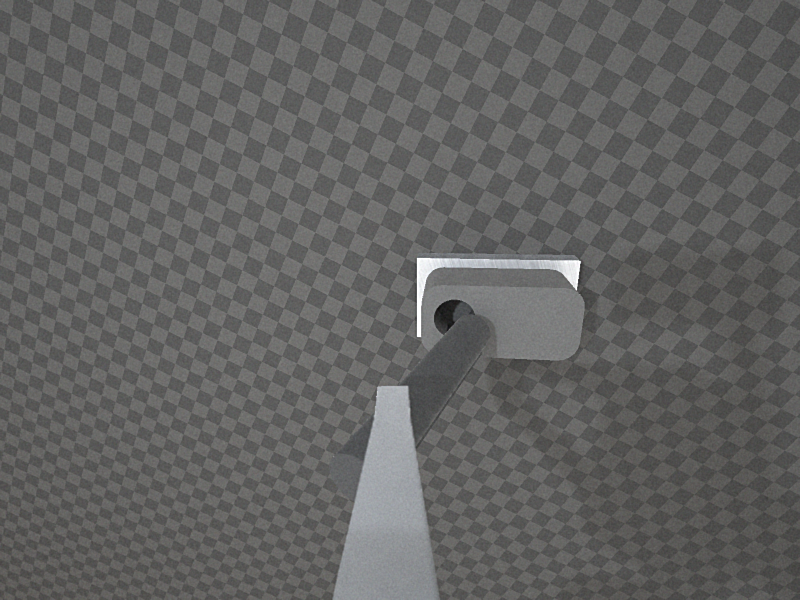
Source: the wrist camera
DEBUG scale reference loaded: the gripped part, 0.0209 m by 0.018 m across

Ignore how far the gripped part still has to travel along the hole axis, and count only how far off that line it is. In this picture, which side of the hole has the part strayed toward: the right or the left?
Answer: It has strayed toward the right.
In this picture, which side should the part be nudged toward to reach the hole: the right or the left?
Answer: It should be nudged toward the left.
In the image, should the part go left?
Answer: Yes
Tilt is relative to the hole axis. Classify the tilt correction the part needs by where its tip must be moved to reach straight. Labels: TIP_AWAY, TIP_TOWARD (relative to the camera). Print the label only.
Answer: TIP_AWAY
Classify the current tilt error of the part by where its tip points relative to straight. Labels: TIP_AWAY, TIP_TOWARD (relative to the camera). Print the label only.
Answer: TIP_TOWARD
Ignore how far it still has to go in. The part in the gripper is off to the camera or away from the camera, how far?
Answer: Away from the camera, 5.1 mm.
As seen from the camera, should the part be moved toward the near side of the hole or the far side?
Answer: near
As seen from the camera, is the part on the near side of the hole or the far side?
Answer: far
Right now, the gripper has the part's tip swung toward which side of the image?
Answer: Right
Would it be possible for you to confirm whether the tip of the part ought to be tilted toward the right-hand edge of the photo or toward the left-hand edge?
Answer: It ought to be tilted toward the left-hand edge.
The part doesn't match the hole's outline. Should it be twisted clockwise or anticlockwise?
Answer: clockwise
